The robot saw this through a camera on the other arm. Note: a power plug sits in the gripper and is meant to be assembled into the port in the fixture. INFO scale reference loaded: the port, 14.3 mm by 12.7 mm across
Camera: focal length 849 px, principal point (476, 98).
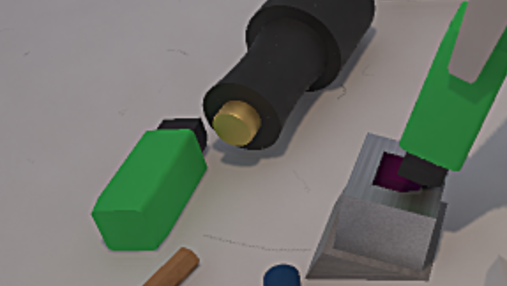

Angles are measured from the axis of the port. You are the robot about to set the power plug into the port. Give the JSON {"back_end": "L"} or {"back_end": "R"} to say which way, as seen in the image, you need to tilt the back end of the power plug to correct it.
{"back_end": "L"}
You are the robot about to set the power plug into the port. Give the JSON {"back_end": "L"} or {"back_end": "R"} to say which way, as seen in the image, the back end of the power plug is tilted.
{"back_end": "R"}
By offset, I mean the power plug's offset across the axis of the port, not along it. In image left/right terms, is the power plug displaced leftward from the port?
No
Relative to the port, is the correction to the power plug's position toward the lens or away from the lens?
Toward the lens
